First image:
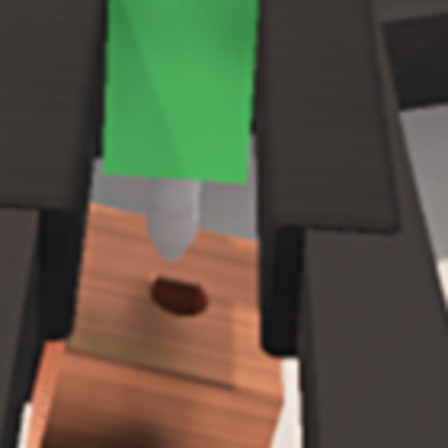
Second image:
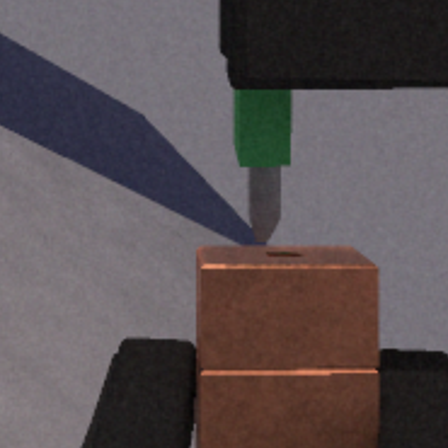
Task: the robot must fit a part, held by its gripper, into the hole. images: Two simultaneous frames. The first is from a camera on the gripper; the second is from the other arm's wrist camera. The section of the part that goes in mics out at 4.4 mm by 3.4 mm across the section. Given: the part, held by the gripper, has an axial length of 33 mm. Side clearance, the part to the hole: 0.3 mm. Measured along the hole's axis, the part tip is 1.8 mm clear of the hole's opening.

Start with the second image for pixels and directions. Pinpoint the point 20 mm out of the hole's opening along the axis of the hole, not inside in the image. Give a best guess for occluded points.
[283, 72]

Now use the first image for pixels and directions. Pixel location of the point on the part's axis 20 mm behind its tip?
[180, 51]

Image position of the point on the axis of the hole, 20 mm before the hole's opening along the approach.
[233, 99]

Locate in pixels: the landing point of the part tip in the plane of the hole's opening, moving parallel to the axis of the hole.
[166, 270]

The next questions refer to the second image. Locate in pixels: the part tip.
[260, 239]

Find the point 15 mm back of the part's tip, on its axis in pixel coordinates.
[261, 103]

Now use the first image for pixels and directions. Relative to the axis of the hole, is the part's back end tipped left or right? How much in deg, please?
left, 11°

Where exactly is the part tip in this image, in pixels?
[170, 253]

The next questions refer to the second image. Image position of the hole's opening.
[282, 254]

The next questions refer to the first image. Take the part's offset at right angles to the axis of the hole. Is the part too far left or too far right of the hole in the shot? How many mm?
Left, 1.6 mm

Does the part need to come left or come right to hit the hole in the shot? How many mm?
Right, 1.6 mm

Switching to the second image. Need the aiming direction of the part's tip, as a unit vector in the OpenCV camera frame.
[-0.01, 0.99, 0.15]

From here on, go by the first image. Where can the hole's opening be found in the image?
[178, 293]

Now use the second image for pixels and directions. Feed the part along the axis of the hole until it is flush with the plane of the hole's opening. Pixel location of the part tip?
[260, 255]

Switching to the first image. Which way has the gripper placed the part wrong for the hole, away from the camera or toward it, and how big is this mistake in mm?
Away from the camera, 2.3 mm.

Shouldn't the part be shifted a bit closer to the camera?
Yes
